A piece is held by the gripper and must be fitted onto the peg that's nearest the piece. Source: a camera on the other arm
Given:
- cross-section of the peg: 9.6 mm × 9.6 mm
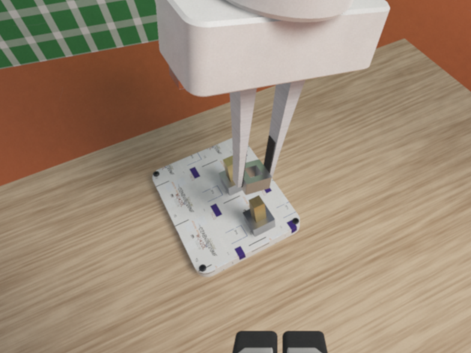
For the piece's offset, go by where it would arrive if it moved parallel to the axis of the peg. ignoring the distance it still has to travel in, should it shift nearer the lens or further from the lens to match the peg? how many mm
nearer the lens, 3.4 mm
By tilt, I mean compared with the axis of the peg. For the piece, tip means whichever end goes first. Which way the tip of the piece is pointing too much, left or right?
It points too much to the left.
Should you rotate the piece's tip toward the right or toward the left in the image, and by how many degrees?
Toward the right, 12°
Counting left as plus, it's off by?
1.3 mm
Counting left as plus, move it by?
-1.3 mm
